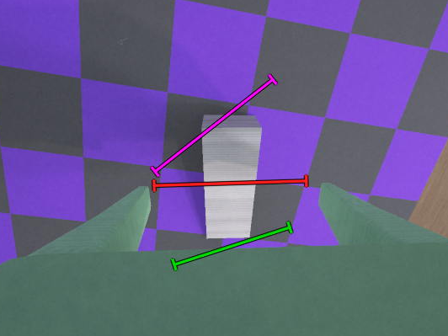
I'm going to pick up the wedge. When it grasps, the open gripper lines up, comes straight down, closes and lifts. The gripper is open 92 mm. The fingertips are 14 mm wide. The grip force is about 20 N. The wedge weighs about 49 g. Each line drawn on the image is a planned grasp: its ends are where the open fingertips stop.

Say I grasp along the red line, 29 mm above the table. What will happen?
The fingers miss it, and close on air.
